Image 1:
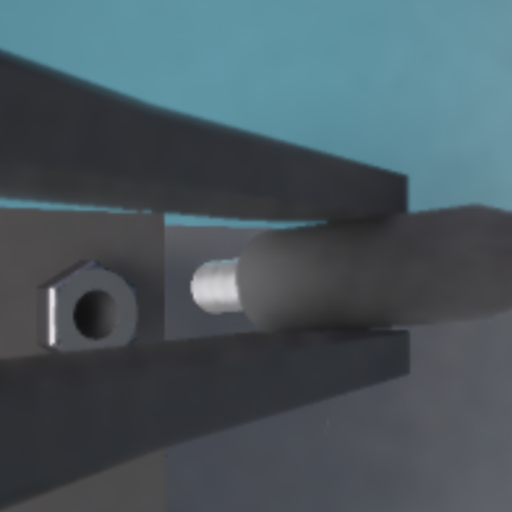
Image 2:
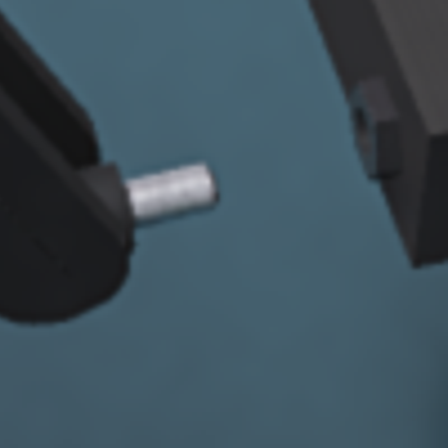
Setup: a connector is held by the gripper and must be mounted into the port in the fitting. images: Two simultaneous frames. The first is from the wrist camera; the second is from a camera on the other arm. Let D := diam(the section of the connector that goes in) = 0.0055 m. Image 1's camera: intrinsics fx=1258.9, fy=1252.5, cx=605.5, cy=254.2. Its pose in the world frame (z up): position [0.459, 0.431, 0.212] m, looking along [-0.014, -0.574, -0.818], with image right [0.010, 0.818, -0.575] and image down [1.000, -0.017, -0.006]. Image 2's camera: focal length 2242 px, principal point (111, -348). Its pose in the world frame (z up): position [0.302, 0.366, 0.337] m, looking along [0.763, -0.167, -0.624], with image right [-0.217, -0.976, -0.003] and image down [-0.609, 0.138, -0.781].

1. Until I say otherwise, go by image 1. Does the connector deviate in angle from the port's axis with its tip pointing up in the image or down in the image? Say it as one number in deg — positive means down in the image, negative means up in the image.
+3.3
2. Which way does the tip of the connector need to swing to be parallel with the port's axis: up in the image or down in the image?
up
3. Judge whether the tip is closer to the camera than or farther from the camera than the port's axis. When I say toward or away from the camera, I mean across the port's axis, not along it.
farther
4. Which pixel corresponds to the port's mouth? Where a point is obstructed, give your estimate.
(96, 314)
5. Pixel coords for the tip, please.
(208, 287)
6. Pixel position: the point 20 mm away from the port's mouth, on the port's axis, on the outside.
(207, 316)
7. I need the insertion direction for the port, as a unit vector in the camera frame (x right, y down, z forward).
[-0.82, 0.02, 0.57]
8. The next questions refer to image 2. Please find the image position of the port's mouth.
(363, 131)
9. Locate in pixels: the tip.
(213, 186)
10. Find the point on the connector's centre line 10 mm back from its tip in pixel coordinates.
(131, 205)
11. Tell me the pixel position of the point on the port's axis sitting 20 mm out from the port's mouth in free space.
(199, 161)
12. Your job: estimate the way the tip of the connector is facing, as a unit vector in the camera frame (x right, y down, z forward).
[0.96, -0.17, 0.21]
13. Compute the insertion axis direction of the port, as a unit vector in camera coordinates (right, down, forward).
[0.98, -0.14, 0.17]
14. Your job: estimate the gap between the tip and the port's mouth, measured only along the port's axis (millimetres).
19.1 mm
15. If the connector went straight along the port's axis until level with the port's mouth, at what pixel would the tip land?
(370, 157)
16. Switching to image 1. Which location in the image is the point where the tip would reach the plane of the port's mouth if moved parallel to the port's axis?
(103, 287)
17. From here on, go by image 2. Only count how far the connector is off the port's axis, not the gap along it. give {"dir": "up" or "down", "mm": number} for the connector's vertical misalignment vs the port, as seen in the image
{"dir": "down", "mm": 3.0}
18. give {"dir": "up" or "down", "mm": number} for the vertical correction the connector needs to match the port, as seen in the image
{"dir": "up", "mm": 3.0}
